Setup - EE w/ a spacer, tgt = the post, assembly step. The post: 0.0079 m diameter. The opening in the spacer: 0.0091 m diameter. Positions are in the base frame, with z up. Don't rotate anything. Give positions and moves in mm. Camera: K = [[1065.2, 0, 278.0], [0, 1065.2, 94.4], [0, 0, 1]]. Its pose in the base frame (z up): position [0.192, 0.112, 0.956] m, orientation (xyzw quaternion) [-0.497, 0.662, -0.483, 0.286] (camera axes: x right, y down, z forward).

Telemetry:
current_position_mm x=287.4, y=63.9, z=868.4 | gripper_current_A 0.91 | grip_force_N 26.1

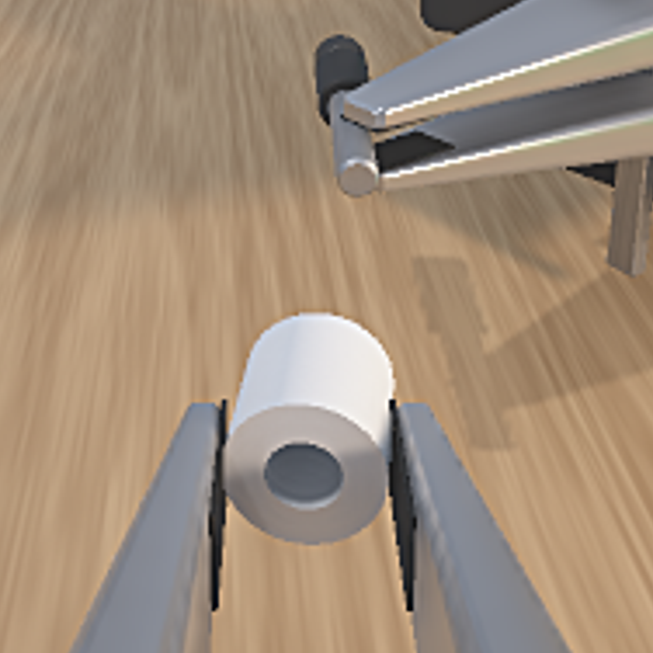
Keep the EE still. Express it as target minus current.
x=0.0, y=0.0, z=0.0
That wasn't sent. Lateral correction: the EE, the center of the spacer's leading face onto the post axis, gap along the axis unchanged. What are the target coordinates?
x=284.5, y=56.0, z=871.3
